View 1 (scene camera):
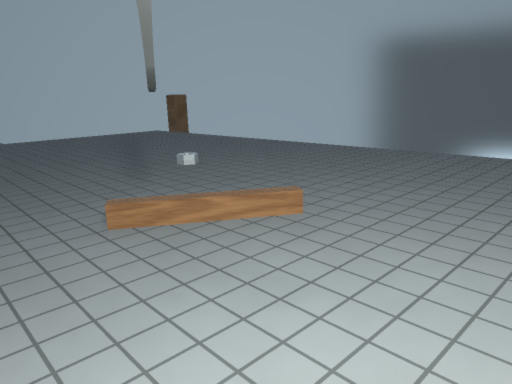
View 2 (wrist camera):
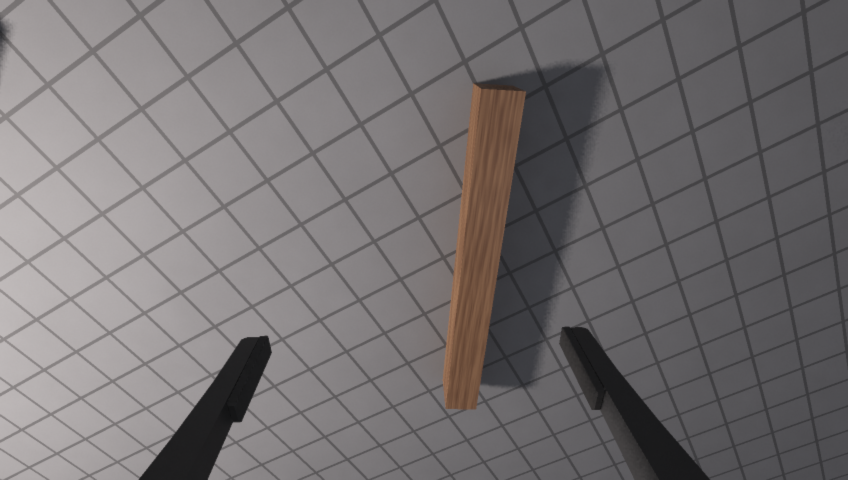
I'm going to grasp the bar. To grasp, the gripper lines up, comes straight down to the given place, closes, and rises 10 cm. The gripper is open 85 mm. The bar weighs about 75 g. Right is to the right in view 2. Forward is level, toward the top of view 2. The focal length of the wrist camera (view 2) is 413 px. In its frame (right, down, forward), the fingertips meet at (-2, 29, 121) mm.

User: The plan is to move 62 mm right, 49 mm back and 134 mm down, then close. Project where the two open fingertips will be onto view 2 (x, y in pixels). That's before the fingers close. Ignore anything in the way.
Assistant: (443, 262) and (575, 259)

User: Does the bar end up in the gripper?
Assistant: Yes.

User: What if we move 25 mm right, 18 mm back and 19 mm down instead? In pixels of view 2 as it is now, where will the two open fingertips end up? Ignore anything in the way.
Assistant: (366, 345) and (603, 338)

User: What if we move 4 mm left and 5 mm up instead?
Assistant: (251, 356) and (553, 347)
